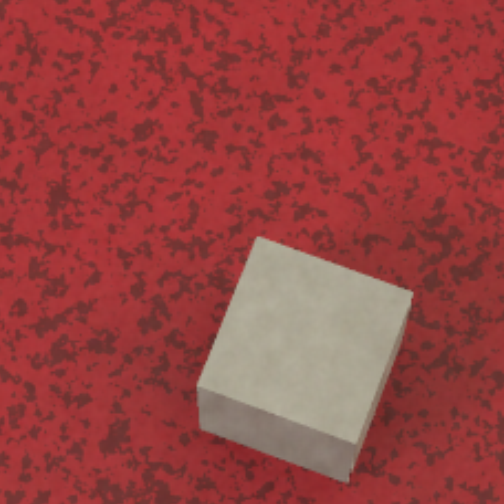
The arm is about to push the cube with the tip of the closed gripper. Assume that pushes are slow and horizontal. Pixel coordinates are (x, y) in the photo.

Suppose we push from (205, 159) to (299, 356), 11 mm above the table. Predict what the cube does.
It slides along with almost no turn.
